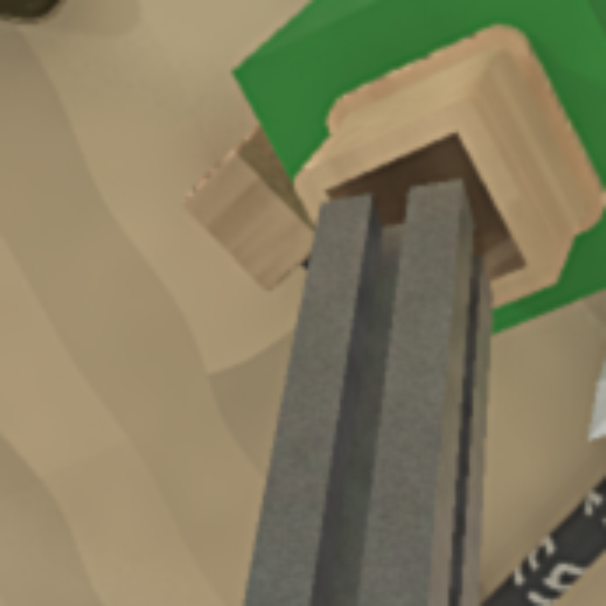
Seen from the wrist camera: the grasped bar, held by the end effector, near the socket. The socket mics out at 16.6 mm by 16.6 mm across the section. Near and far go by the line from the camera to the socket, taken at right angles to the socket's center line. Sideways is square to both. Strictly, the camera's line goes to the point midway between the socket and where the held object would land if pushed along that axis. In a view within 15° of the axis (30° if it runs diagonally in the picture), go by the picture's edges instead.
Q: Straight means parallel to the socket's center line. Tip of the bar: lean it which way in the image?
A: Right
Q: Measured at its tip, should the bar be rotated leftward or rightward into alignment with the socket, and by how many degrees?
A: Rightward, 13.6°
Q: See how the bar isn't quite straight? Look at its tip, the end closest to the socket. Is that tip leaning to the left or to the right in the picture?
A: Left
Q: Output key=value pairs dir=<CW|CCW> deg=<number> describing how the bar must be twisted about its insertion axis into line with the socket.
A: dir=CCW deg=16.9
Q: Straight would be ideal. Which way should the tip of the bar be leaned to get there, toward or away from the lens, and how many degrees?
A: Away from the lens, 6.6°
